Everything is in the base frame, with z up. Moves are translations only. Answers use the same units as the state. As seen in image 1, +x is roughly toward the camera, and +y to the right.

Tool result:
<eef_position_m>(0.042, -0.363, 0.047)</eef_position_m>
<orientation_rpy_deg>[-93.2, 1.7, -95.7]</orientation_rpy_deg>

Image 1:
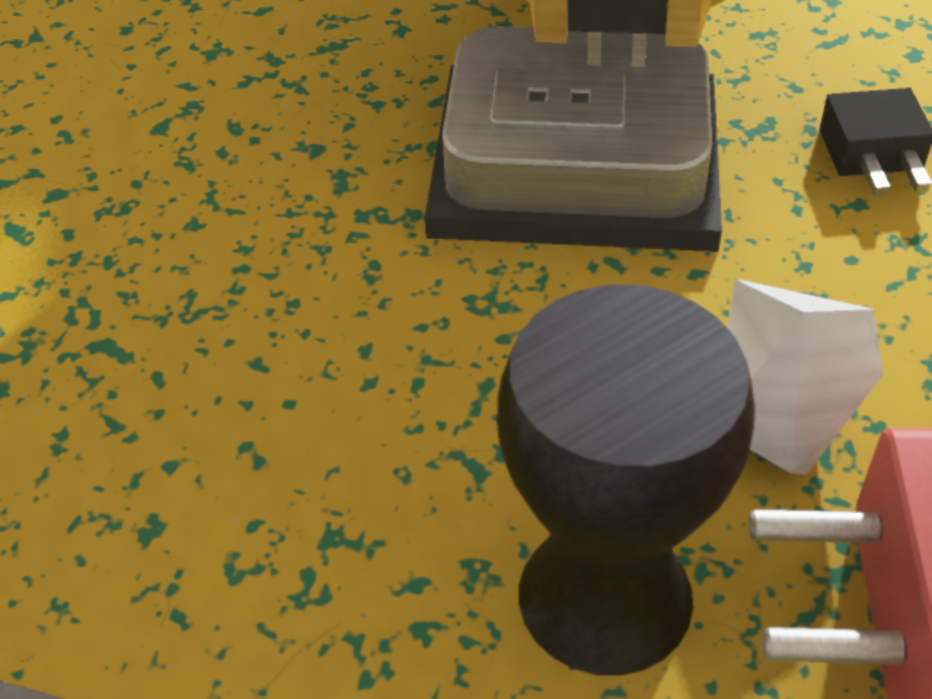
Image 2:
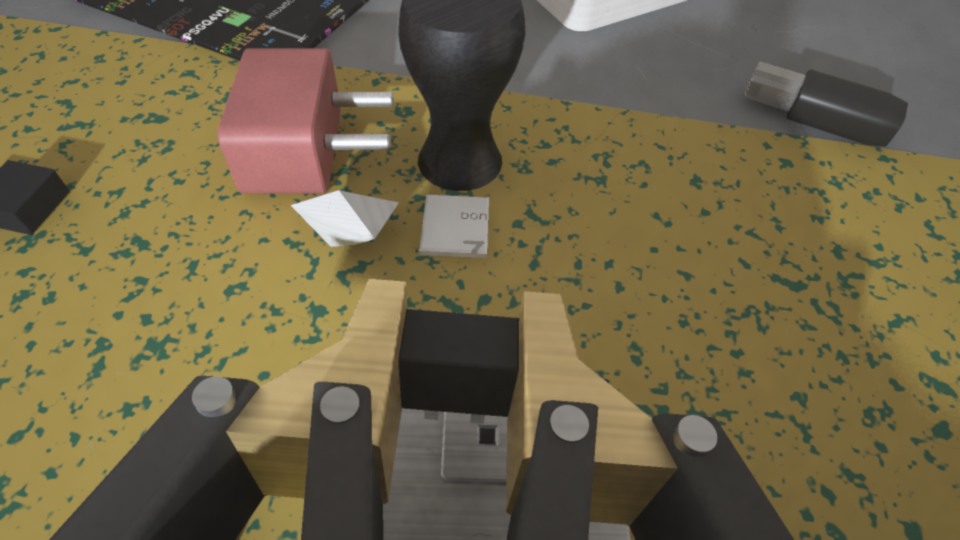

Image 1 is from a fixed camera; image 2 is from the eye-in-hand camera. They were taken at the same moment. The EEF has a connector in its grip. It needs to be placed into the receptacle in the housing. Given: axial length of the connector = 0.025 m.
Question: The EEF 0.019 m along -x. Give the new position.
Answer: (0.023, -0.363, 0.047)
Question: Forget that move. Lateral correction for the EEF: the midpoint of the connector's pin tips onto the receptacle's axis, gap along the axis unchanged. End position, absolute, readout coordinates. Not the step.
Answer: (0.041, -0.373, 0.047)
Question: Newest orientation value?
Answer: [-93.2, 1.7, -95.7]
